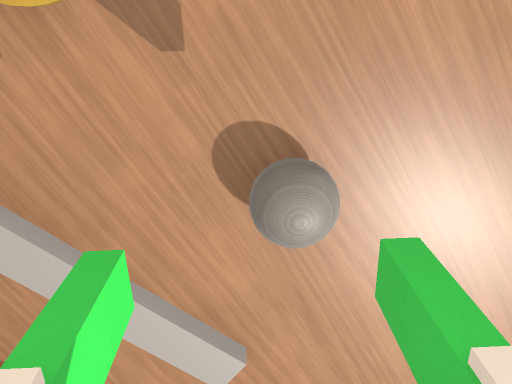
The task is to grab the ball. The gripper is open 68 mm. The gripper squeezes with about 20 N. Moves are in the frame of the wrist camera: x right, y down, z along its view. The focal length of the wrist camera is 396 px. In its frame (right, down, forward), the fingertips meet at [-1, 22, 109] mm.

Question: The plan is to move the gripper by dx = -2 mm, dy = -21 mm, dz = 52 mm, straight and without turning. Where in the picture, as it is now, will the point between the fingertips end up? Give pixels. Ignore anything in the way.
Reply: [250, 194]

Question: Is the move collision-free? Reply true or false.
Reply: true
